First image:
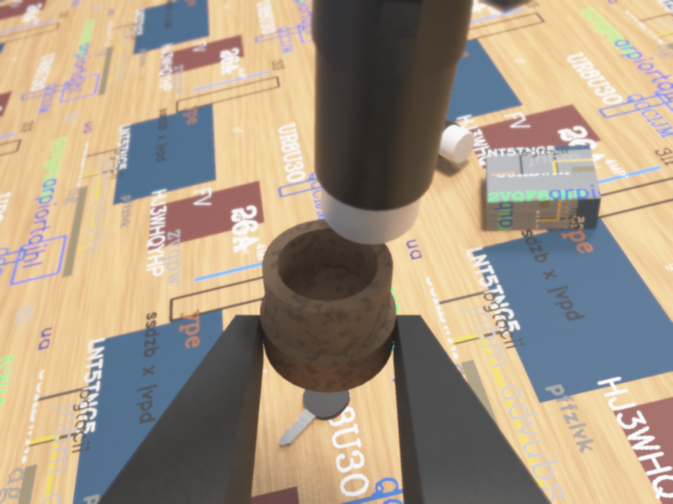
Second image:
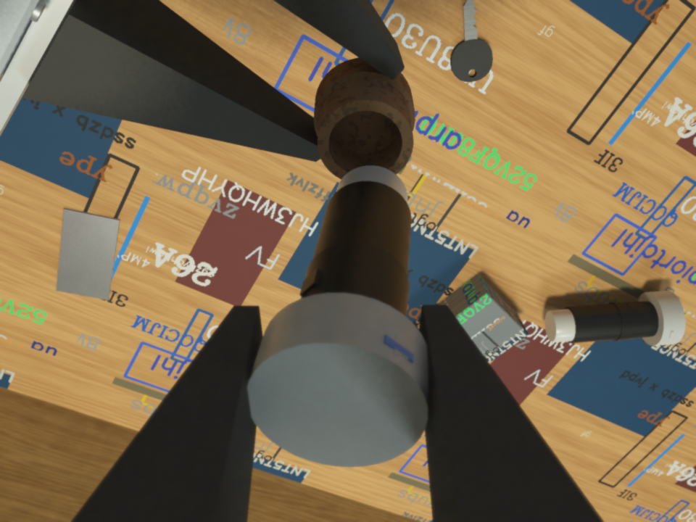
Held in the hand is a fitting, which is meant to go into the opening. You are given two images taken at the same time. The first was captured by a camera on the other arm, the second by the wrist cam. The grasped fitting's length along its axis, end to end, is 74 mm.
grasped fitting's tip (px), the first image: [369, 208]
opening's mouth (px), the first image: [327, 262]
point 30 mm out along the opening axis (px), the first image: [325, 129]
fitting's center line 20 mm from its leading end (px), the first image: [378, 129]
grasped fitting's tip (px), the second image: [372, 195]
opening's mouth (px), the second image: [365, 144]
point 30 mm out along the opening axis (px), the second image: [368, 211]
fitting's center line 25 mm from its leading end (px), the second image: [362, 250]
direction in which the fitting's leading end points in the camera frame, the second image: [0.12, -0.59, 0.80]
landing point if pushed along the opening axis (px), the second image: [371, 183]
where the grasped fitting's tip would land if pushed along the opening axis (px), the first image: [368, 230]
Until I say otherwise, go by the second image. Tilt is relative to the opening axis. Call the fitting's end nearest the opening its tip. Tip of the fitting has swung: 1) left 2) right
2
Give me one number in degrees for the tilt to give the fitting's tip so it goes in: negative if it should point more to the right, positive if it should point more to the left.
+7°
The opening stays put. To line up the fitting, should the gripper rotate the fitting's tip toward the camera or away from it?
Rotate the tip 4° toward the camera.
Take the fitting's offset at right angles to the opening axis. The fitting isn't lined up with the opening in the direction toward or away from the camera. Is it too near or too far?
Too far
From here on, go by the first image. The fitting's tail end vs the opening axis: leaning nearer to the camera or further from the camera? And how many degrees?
7° nearer
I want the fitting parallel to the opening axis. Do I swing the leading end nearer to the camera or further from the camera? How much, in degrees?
7° nearer
